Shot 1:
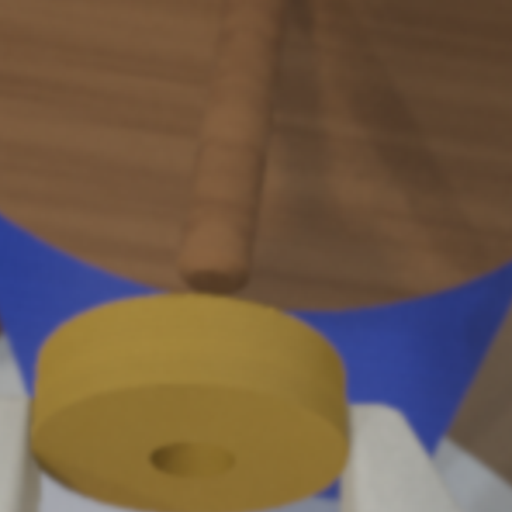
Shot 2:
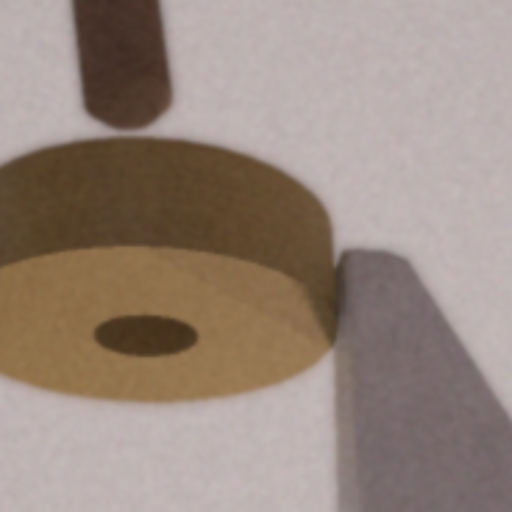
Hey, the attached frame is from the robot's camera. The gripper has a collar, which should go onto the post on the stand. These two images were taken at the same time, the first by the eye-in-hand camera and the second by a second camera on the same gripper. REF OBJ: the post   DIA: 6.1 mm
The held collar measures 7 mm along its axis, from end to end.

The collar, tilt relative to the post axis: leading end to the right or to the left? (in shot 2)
right
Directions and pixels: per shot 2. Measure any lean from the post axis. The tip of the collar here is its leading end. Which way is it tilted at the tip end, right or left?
right
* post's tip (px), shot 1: x=211, y=283
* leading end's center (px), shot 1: x=194, y=378
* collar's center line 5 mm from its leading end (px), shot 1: x=193, y=436
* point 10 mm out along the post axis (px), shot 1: x=193, y=390
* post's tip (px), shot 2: x=130, y=115
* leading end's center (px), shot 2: x=147, y=236
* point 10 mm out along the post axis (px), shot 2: x=147, y=249
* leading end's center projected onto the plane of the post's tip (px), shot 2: x=132, y=116
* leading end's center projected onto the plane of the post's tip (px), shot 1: x=209, y=283
